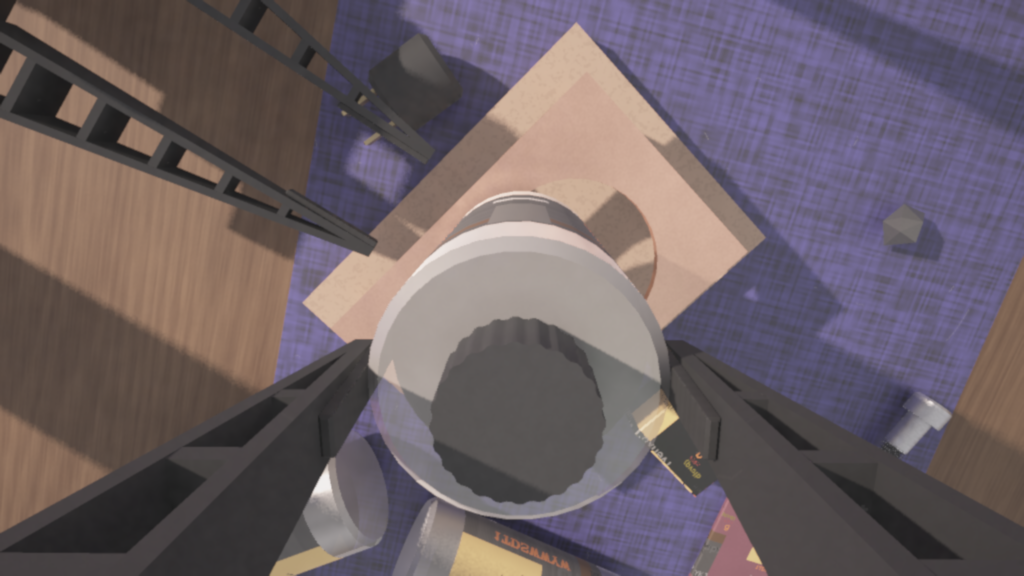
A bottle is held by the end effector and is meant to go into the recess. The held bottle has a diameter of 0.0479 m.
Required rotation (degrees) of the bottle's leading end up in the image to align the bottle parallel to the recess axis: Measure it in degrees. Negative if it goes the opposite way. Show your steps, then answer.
Leading end at (521, 267)
50 mm back along its center line: (520, 309)
If it were straight, that would be at (527, 309)
The difference has a component of 0.2 px down in the image
At about 4.14 px/mm, that's 0.2 / 4.14 = 0.0 mm
Its tail end leans asin(0.0 / 50) = 0° that way
=> 0
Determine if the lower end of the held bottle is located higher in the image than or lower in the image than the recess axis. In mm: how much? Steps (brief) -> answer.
Leading end at (521, 267), recess at (573, 264)
Gap along the axis ≈ 8.2 mm
Pushed straight in, it lands at (520, 262)
Its miss has a component of 1.6 px up in the image
Scale that way ≈ 2.99 px/mm
Offset = 1.6 / 2.99 = 0.5 mm
=> higher, 0.5 mm
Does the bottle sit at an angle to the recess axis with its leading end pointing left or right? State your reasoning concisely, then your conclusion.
Leading end at (521, 267)
50 mm back along its center line: (520, 309)
If it were straight, that would be at (527, 309)
The difference has a component of 7.2 px left
At about 4.29 px/mm, that's 7.2 / 4.29 = 1.7 mm
Its tail end leans asin(1.7 / 50) = 2° that way, so its leading end points right
=> right
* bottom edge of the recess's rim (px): (571, 344)
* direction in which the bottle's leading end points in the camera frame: [0.02, -0.23, 0.97]
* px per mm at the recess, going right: 3.0
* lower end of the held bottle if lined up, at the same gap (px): (576, 268)
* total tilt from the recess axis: 2°
